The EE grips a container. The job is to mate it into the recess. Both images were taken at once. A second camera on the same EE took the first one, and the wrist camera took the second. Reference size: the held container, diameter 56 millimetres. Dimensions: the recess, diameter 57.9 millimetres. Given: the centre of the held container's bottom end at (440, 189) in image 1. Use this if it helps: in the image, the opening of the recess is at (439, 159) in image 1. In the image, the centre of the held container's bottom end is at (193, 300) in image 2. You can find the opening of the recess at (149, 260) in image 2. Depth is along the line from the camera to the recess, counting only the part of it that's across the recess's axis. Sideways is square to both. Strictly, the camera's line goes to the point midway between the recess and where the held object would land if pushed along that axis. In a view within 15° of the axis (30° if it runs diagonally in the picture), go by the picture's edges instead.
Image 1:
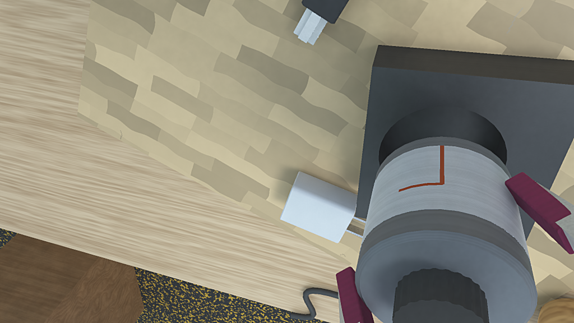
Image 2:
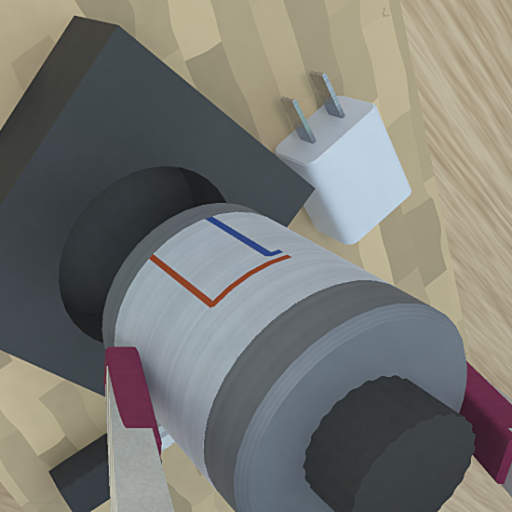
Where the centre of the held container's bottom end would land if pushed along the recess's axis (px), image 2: (149, 263)
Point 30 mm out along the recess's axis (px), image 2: (206, 307)
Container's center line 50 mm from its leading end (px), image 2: (331, 412)
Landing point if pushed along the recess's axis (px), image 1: (438, 158)
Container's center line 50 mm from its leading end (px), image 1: (439, 278)

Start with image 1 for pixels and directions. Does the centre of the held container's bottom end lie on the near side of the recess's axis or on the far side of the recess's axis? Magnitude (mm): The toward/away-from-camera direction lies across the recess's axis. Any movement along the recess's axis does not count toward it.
Near side, 0.8 mm

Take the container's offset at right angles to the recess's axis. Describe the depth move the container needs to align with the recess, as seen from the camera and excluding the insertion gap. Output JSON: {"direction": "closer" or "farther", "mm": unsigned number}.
{"direction": "farther", "mm": 0.8}
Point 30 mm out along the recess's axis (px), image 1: (441, 199)
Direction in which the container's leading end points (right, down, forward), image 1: [0.30, -0.56, 0.78]

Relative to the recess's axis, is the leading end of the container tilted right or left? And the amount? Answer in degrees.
Right, 1 degree
